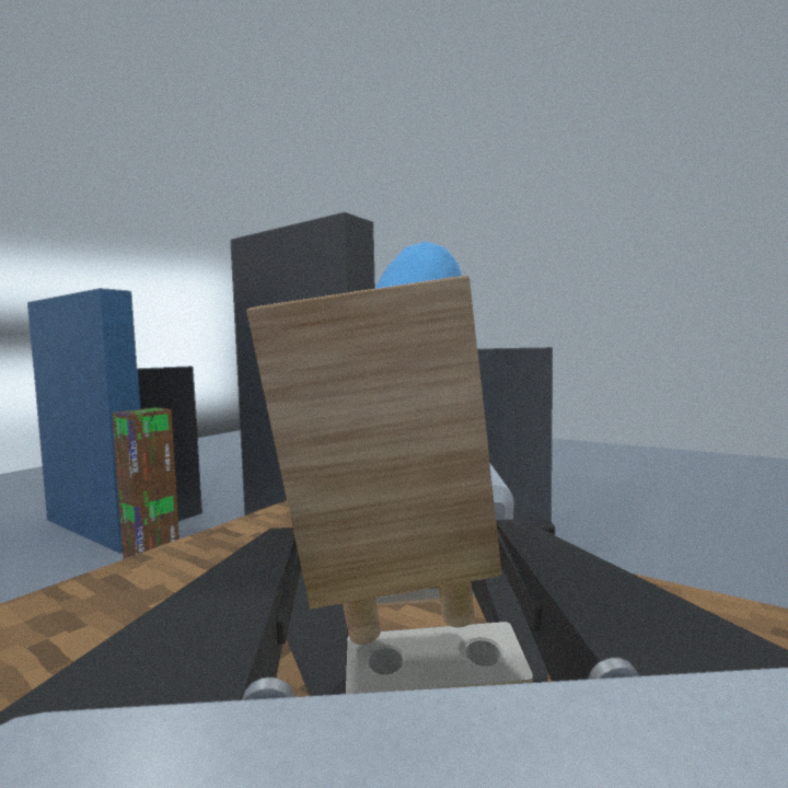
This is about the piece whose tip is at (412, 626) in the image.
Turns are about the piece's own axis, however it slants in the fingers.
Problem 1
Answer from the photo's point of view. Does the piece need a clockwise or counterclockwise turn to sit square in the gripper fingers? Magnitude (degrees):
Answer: 0°
